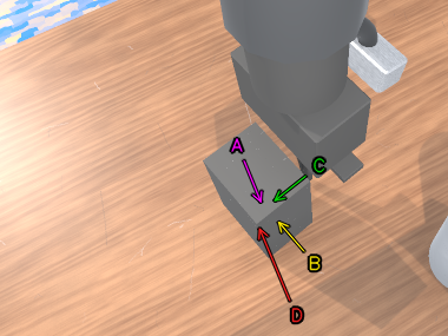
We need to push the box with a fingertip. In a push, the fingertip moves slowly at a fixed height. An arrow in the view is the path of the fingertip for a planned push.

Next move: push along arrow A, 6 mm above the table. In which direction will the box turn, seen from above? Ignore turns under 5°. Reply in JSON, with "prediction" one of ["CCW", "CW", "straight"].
{"prediction": "straight"}
